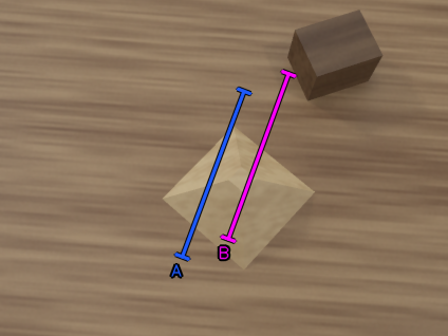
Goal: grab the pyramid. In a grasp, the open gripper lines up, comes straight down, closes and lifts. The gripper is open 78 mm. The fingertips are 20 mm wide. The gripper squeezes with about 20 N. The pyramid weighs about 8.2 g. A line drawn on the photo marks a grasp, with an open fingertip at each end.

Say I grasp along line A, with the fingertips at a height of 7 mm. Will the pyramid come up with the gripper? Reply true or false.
false
